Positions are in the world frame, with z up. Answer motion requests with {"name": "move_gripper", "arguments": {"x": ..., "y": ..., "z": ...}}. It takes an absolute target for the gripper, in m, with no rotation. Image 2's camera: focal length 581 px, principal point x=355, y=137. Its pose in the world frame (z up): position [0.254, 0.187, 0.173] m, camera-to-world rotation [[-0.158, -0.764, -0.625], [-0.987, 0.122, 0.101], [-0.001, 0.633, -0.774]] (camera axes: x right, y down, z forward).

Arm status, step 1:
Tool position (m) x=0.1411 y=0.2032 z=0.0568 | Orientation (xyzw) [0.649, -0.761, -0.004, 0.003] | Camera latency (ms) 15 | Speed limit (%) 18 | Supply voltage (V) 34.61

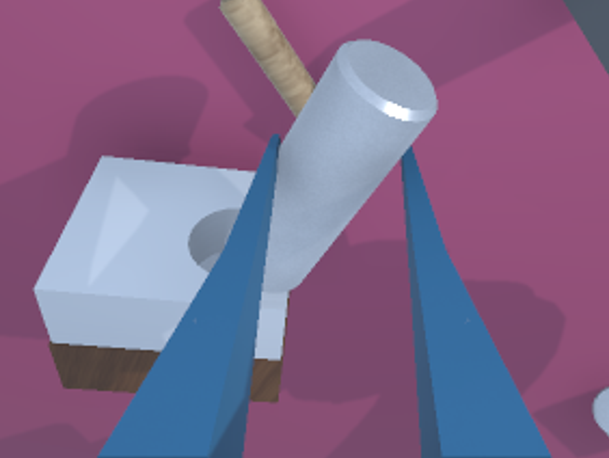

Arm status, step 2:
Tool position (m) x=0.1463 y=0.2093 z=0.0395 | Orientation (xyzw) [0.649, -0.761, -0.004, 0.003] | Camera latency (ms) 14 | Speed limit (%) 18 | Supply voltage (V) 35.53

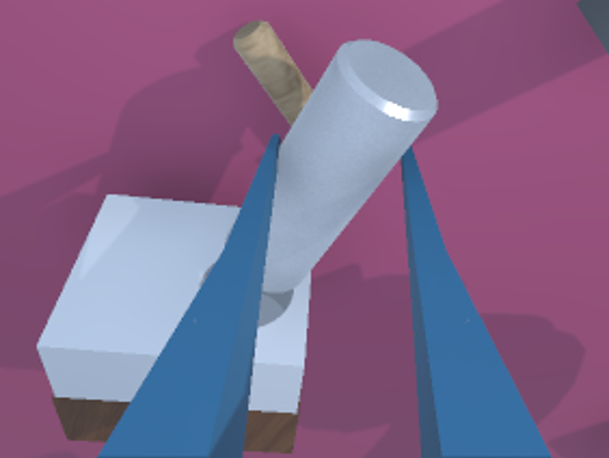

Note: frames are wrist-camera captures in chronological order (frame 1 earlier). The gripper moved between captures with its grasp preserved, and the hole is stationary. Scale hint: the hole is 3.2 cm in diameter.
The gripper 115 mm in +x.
{"name": "move_gripper", "arguments": {"x": 0.2613, "y": 0.2093, "z": 0.0395}}

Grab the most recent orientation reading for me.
[0.649, -0.761, -0.004, 0.003]

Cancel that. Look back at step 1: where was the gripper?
x=0.1411 y=0.2032 z=0.0568
